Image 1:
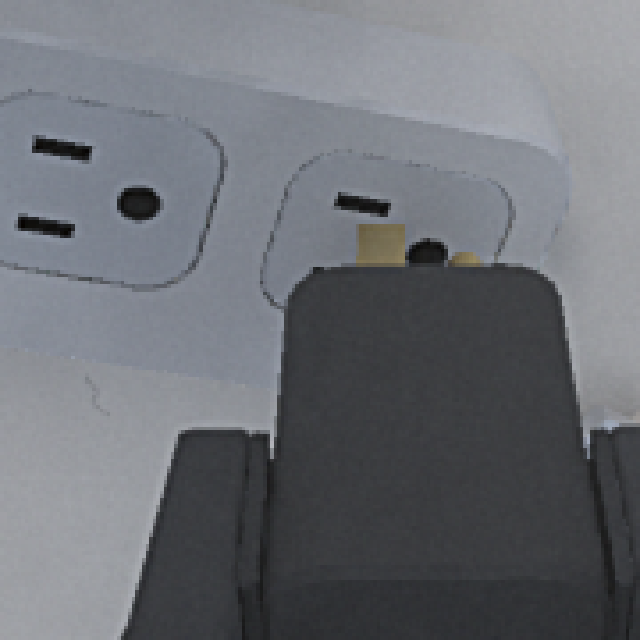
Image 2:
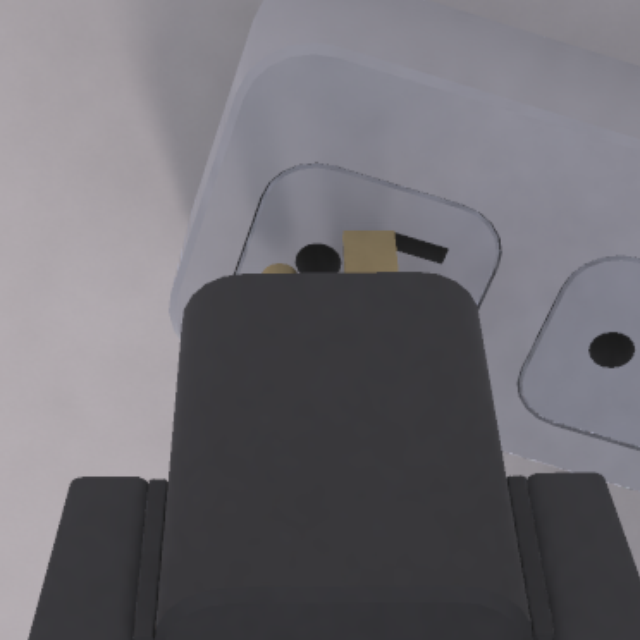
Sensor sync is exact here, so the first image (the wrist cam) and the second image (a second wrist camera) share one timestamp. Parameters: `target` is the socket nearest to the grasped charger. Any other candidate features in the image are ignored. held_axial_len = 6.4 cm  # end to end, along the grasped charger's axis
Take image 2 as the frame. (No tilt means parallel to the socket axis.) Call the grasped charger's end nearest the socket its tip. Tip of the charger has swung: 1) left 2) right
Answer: 1
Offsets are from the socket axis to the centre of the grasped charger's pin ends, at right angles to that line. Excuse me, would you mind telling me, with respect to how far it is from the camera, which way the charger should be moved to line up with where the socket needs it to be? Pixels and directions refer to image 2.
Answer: Farther from the camera
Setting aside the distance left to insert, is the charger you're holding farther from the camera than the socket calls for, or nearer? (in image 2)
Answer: Nearer
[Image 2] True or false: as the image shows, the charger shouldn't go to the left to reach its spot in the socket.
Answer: True
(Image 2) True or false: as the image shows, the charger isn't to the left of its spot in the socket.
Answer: False
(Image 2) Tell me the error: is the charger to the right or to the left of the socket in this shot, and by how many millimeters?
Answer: To the left, 4.5 millimeters
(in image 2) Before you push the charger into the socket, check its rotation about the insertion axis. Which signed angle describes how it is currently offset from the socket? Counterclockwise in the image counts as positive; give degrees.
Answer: +18°
